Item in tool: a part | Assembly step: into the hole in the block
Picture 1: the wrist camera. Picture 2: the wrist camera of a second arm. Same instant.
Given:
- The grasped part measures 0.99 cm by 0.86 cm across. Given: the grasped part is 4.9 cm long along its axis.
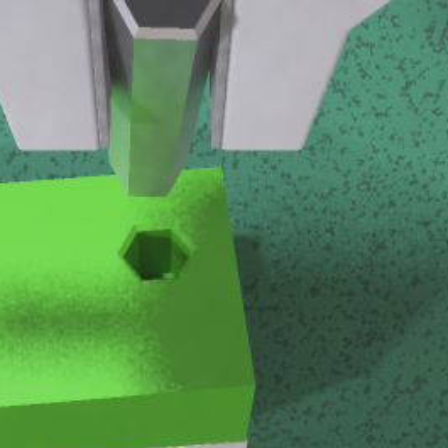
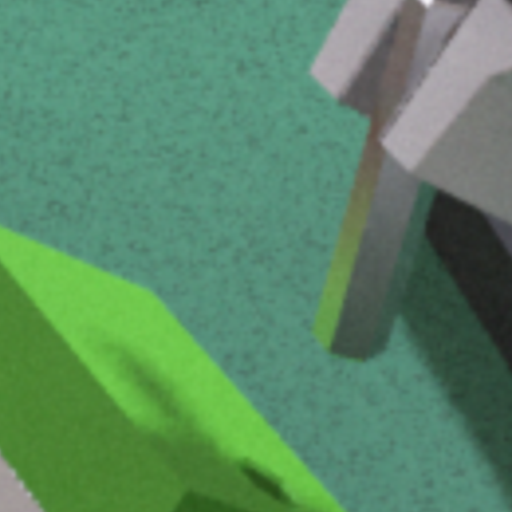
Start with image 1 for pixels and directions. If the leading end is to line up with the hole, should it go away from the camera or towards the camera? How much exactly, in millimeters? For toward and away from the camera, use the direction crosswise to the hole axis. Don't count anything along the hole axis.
2.4 mm away

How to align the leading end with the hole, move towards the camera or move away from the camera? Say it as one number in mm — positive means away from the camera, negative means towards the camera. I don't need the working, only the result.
+2.4

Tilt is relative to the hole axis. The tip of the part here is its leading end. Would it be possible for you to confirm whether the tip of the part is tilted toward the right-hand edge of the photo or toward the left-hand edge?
It is tilted toward the left-hand edge.

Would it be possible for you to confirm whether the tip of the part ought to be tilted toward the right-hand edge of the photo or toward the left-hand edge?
It ought to be tilted toward the right-hand edge.

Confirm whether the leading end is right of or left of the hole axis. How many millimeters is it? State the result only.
1.2 mm left

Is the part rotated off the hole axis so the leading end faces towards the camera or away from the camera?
Away

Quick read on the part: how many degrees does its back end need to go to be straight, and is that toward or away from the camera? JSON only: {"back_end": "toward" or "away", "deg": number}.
{"back_end": "away", "deg": 26}

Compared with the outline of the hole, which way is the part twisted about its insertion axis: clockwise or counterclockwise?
It's twisted clockwise.
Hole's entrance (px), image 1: [157, 250]
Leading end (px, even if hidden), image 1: [147, 164]
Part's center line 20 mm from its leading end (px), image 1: [153, 109]
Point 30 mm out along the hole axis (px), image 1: [155, 96]
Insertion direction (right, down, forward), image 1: [0.00, 0.42, 0.91]
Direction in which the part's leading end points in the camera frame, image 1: [-0.04, -0.02, 1.00]
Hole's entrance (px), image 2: [271, 483]
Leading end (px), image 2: [348, 344]
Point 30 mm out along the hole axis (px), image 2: [405, 298]
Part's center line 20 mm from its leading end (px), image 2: [388, 207]
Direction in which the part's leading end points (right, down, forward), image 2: [-0.18, 0.75, 0.64]
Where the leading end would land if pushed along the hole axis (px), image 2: [254, 473]
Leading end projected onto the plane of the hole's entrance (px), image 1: [149, 264]
